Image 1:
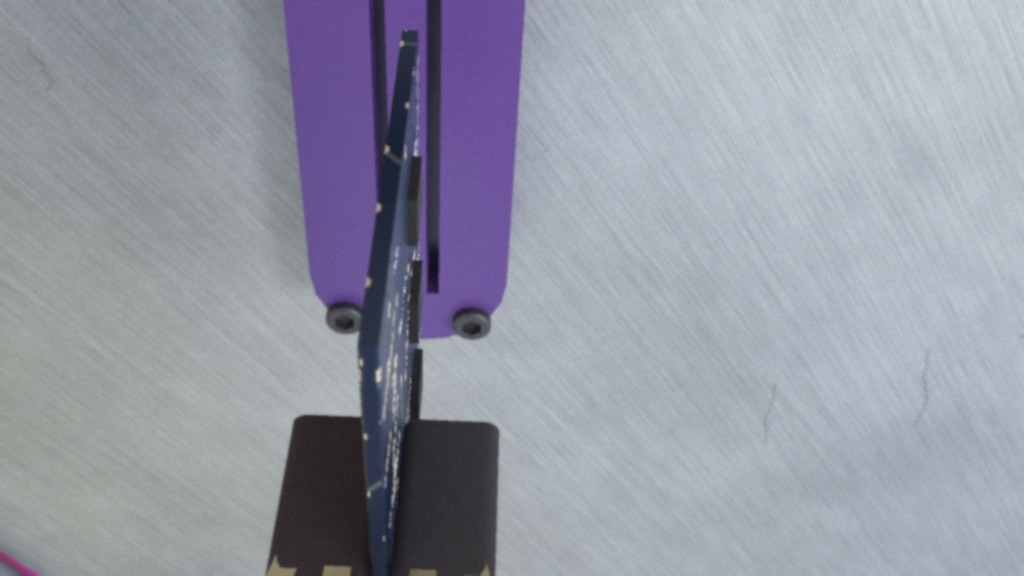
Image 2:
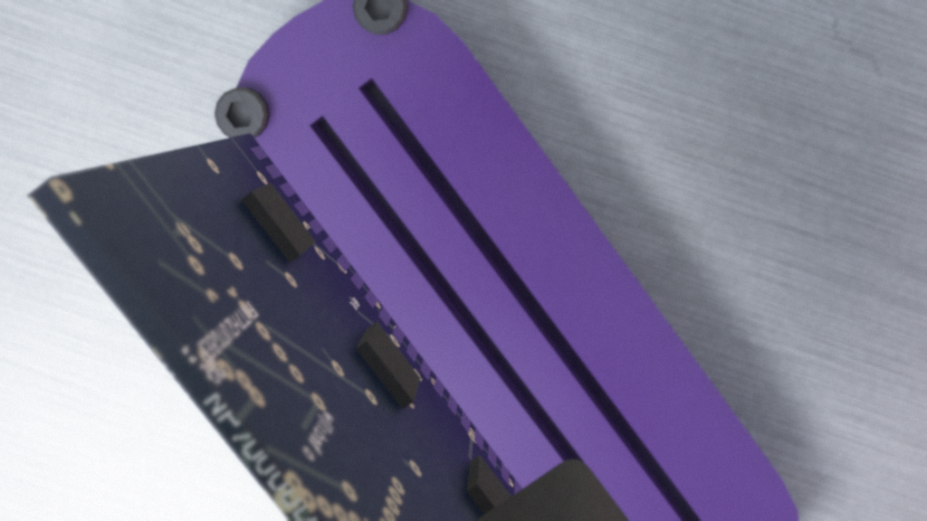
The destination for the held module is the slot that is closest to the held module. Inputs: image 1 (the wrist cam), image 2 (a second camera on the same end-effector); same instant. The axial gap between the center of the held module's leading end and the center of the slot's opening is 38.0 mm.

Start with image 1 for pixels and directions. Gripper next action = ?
It's lined up and straight, so guide it straight in.
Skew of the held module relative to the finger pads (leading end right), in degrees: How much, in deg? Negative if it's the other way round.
0.0
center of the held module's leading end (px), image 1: [413, 295]
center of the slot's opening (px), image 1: [433, 108]
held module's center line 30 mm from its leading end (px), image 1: [392, 500]
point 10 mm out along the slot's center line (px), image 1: [429, 151]
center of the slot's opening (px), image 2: [497, 360]
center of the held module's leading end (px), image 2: [495, 465]
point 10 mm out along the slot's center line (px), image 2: [496, 382]
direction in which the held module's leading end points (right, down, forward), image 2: [0.04, -0.17, 0.98]
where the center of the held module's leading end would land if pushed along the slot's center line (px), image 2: [498, 360]
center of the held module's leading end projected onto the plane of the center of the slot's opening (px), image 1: [432, 108]
